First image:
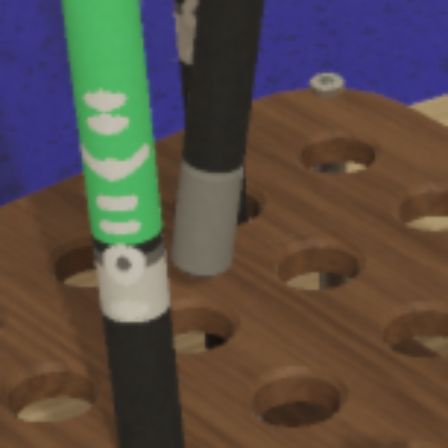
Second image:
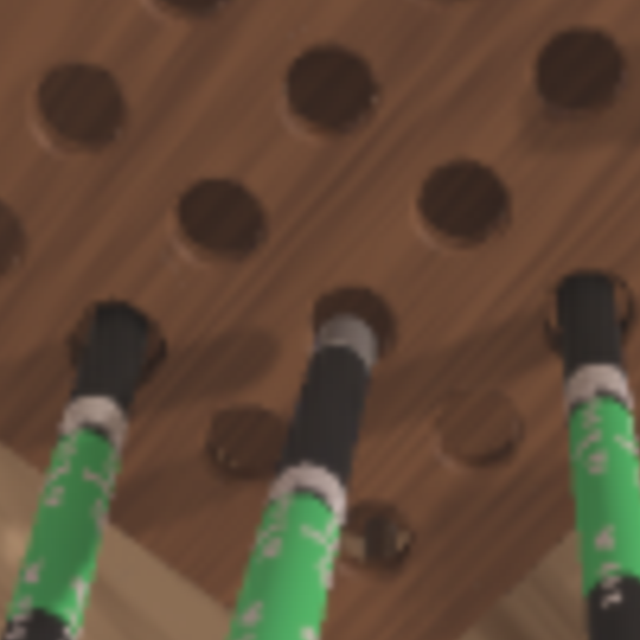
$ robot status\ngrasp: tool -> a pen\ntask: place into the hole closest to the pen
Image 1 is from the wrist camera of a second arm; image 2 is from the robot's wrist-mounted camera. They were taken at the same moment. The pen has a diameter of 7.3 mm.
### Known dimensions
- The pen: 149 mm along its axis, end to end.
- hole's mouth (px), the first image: (190, 325)
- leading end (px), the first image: (200, 265)
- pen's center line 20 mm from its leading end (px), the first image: (217, 118)
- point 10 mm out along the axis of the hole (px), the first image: (183, 255)
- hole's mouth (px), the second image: (350, 331)
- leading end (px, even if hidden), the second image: (345, 345)
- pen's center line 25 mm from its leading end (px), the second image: (331, 400)
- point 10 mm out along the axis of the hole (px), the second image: (348, 365)
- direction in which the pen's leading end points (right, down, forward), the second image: [0.03, -0.45, 0.89]
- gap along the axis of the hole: 8 mm
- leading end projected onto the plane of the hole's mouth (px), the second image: (347, 316)
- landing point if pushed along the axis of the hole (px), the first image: (205, 324)
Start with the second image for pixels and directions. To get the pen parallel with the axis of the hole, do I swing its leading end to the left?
yes
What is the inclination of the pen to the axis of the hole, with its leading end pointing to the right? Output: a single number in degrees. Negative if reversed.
2
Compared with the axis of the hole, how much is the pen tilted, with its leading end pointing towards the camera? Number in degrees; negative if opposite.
-10
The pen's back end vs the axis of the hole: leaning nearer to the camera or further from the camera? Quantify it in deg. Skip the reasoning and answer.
10 deg nearer
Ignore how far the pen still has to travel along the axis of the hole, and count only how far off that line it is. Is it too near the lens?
Yes
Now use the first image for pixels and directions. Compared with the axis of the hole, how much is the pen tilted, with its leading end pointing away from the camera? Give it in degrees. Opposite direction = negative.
1
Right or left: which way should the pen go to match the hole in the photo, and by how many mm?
Left, 2 mm
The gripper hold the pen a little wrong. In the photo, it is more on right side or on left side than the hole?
Right side
